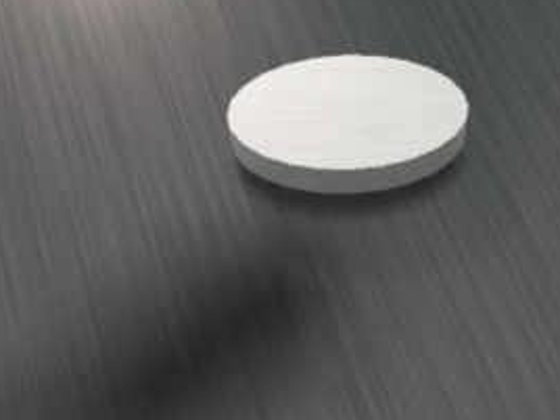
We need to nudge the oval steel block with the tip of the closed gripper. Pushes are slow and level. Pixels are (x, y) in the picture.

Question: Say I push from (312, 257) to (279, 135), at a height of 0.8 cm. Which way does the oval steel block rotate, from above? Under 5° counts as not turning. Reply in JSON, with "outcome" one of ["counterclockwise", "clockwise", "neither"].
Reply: {"outcome": "clockwise"}
